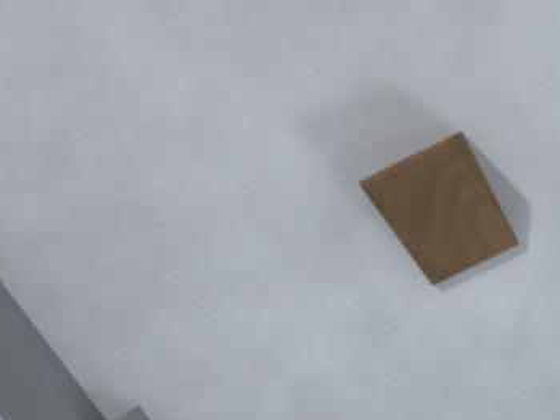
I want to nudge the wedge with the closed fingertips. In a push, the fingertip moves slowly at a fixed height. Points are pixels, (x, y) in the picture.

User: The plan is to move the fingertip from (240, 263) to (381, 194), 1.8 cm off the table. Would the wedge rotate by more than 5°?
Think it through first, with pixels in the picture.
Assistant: In the picture, it goes mostly right.
The center of mass is at (436, 197). Projected to the push's height, it's at (431, 201).
The push's line passes above the center of mass.
Pushing right, above the center of mass, turns it clockwise.
Answer: Yes
